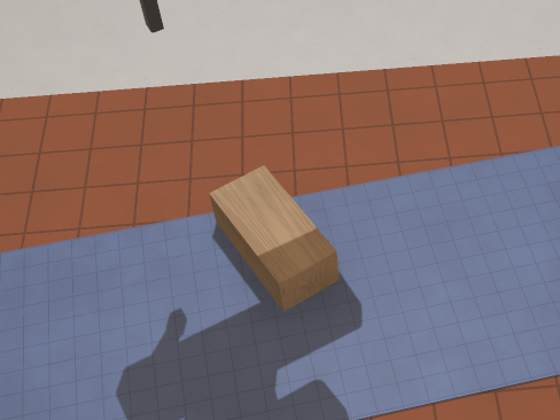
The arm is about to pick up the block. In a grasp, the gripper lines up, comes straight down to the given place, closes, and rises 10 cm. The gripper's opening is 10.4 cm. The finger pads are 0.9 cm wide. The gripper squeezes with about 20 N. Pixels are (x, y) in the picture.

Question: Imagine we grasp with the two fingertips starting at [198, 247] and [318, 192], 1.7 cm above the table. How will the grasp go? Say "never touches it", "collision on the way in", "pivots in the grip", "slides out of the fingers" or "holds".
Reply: holds
